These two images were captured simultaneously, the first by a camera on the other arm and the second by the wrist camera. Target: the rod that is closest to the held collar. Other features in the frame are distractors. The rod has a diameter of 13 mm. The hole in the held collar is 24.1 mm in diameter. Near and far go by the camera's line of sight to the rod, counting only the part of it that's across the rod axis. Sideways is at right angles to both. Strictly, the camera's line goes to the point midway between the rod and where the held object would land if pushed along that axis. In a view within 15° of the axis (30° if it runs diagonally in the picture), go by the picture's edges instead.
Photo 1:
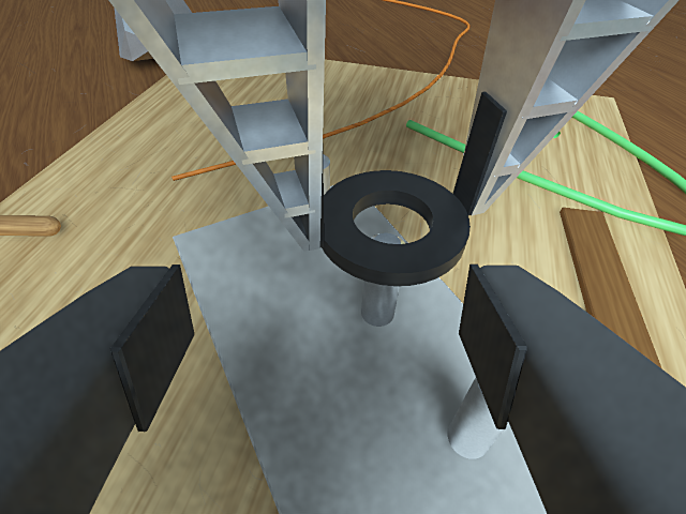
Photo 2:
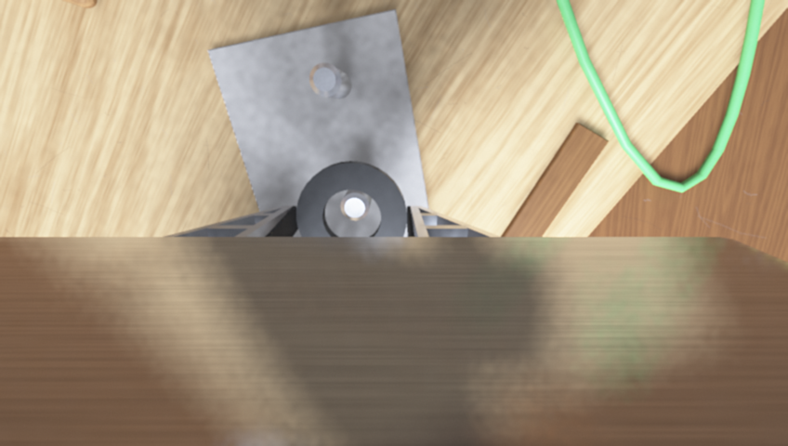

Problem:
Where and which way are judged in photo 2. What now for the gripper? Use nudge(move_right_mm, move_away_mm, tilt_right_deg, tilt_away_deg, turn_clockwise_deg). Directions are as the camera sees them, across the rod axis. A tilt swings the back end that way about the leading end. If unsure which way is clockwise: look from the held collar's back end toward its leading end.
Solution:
nudge(-0.5, -0.8, 0, 0, 0)
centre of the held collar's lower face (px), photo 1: [390, 229]
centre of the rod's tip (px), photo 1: [387, 242]
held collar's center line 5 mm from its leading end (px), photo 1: [392, 217]
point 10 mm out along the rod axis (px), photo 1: [390, 219]
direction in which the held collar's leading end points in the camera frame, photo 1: [-0.02, 0.68, 0.73]
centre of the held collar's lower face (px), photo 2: [353, 214]
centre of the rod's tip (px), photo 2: [354, 208]
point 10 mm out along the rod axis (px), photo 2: [352, 214]
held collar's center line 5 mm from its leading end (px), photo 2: [352, 218]
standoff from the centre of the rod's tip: 7 mm
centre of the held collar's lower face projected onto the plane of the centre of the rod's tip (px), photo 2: [354, 210]
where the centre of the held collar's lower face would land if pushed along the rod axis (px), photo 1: [388, 244]

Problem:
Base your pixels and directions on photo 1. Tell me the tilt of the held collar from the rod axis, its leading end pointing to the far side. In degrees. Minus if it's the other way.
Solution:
-0.1
